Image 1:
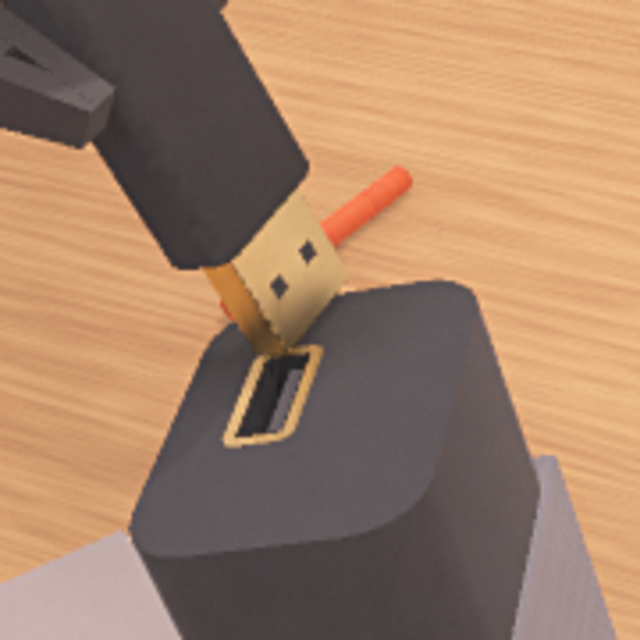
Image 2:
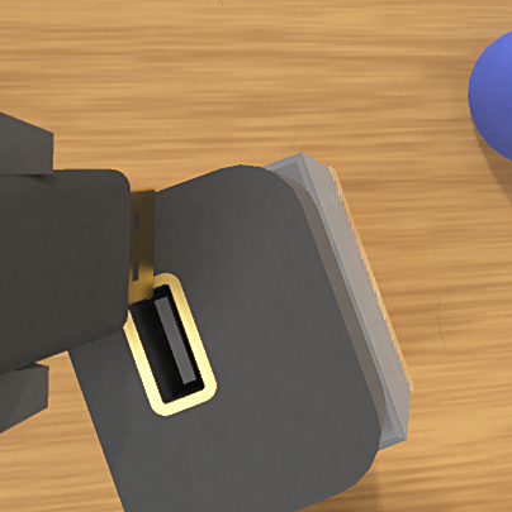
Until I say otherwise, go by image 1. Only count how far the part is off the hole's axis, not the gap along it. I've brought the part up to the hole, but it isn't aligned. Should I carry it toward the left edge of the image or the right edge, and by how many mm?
The left edge, 5.6 mm

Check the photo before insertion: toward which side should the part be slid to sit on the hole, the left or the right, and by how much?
The left, 5.6 mm

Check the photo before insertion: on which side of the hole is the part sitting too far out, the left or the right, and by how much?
The right, 5.6 mm

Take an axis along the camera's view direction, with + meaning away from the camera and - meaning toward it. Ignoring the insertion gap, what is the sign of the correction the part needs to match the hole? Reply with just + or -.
-

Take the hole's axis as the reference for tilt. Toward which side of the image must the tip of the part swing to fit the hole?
Left

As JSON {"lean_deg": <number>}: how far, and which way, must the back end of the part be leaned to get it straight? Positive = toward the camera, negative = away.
{"lean_deg": 4.0}

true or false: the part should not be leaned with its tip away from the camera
false

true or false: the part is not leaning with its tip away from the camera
true

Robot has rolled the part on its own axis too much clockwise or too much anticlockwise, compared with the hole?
clockwise

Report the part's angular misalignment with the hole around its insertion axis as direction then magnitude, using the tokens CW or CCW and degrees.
CW 21.0
